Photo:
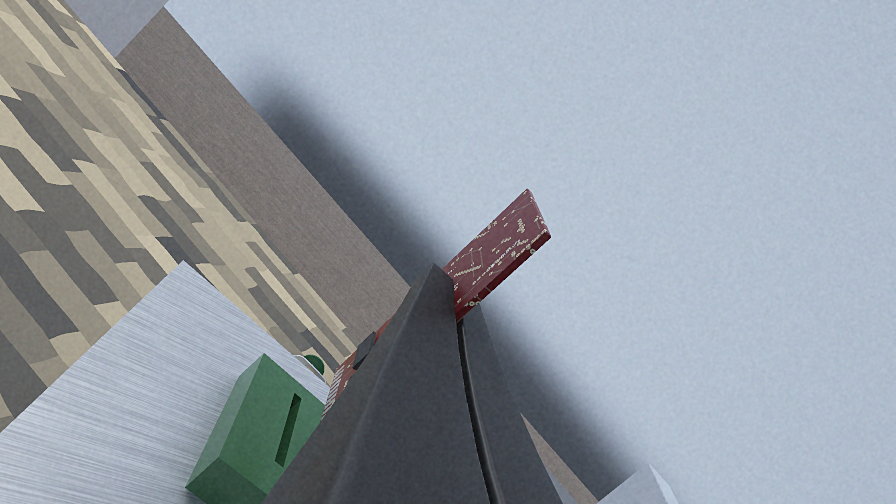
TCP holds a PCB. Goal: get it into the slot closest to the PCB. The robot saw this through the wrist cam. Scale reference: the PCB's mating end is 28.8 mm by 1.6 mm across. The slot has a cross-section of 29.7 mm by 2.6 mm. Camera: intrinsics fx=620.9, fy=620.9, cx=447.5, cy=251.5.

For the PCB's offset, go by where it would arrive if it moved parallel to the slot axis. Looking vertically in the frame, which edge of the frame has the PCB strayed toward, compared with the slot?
The bottom edge
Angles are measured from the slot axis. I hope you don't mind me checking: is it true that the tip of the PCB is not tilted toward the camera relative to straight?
Yes
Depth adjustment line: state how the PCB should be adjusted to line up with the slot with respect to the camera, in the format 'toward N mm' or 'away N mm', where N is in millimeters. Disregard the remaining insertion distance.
away 4.3 mm
